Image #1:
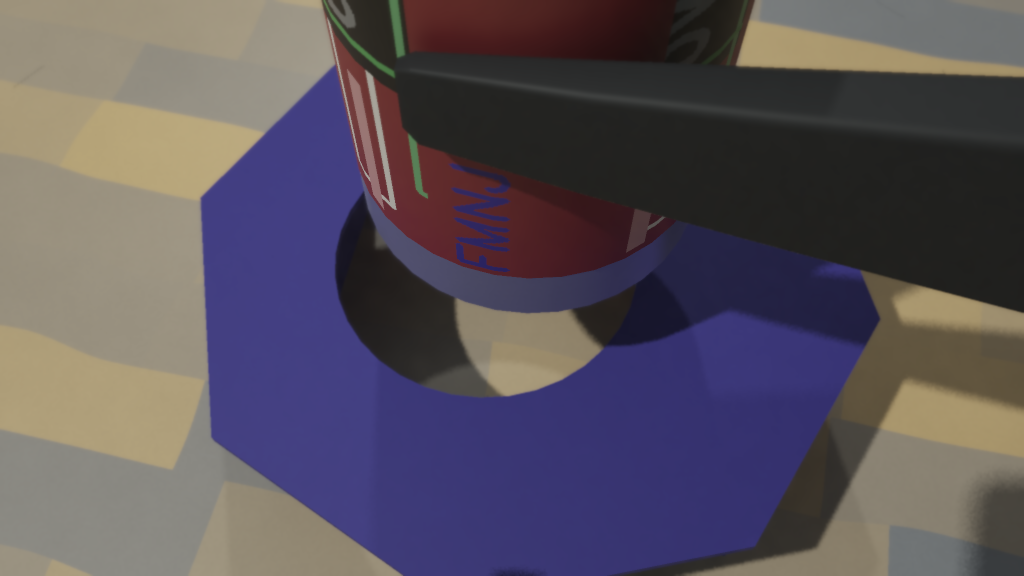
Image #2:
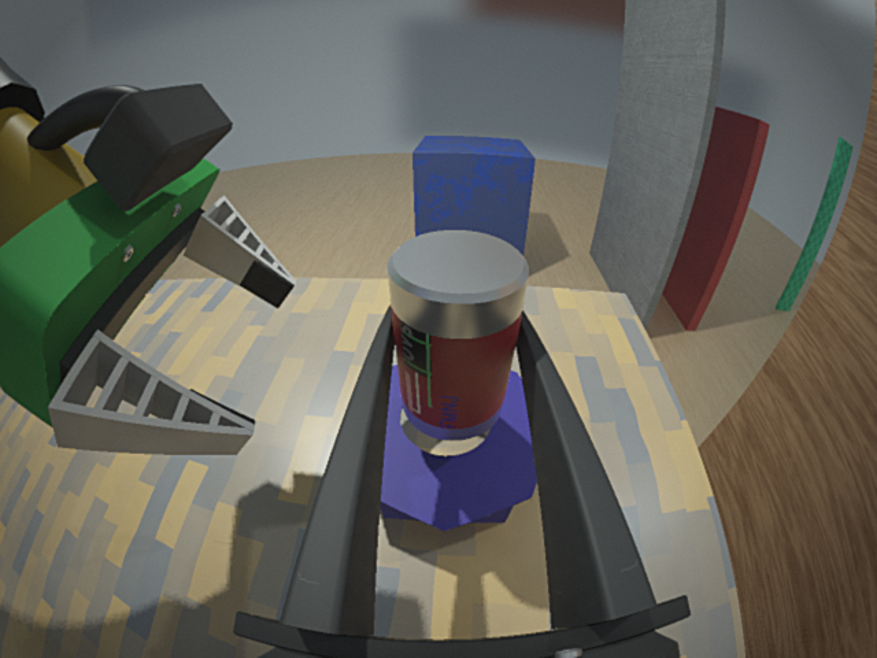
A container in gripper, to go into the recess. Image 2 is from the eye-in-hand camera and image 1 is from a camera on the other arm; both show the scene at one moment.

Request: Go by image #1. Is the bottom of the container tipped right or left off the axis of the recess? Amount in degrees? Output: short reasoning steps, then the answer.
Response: Bottom at [530, 173]
30 mm back along its center line: [535, 23]
If it were straight, that would be at [535, 23]
The difference has a component of 0.0 px right
At about 8.55 px/mm, that's 0.0 / 8.55 = 0.0 mm
Its top leans asin(0.0 / 30) = 0° that way
Answer: 0 degrees
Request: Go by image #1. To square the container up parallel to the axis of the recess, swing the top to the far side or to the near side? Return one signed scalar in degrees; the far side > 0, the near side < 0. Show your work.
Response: If it were straight, the container would be seen about 36° from end-on
It's seen about 36° from end-on
Its top leans 36 - 36 = 0°
Answer: 0
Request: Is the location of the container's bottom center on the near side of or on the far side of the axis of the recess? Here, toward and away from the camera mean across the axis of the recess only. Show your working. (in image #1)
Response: Image #1: bottom at [530, 173], recess at [486, 257]
Image #2: bottom at [452, 400], recess at [446, 415]
Let g be the gap along the axis, d the offset away from image #1's camera, and s the offset to the right in image #1
s ≈ 6.6 mm
In image #1 it looks 11.7 mm out along the axis: 0.51 g + 0.86 d - 0.03 s = 11.7
In image #2 it looks 2.7 mm across the axis (right is positive): 0.98 d + 0.19 s = 2.7
Solving: g = 20.8 mm, d = 1.5 mm
Answer: Far side
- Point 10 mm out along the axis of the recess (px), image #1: [485, 223]
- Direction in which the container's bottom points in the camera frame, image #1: [-0.01, 0.49, 0.87]
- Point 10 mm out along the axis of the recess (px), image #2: [446, 403]
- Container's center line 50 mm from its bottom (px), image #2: [456, 316]
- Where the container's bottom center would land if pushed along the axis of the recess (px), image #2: [451, 425]
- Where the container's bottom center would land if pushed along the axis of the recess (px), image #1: [527, 249]
